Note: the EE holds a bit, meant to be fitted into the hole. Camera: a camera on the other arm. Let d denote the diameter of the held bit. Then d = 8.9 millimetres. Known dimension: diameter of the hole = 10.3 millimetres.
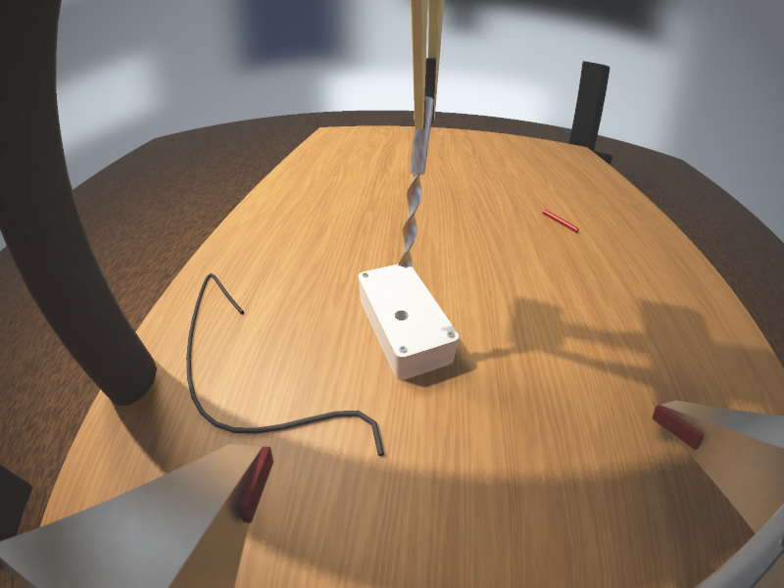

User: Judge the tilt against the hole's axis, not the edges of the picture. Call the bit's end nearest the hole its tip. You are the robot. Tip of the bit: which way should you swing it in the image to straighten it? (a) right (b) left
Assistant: a
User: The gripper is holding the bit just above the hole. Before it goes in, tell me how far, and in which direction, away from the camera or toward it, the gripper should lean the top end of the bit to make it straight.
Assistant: 19 degrees, toward the camera
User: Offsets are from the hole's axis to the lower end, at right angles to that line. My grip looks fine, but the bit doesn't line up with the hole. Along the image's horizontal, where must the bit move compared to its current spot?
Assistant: To the left of it.
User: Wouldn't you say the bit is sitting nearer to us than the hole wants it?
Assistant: Yes
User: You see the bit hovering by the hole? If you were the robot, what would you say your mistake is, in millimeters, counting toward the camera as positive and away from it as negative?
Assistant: +4 mm
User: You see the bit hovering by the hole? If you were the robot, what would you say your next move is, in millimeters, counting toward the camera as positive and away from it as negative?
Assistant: -4 mm
